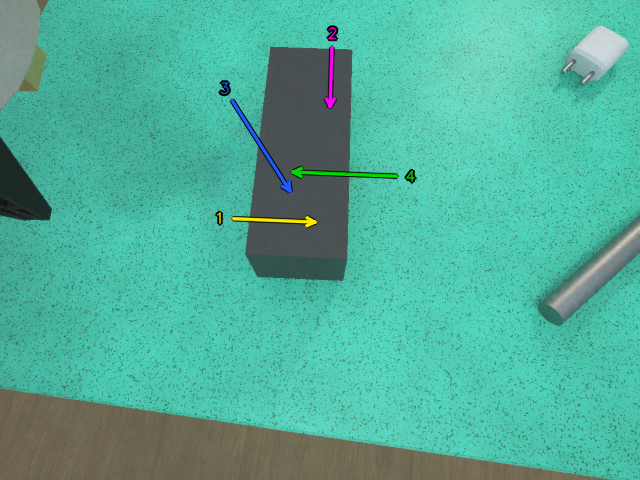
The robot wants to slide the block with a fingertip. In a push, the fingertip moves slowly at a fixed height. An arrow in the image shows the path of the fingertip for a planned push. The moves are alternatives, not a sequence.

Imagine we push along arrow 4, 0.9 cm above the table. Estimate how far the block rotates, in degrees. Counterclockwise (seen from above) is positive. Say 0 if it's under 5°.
0

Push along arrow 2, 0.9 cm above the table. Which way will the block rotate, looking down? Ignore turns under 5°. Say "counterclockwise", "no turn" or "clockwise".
no turn
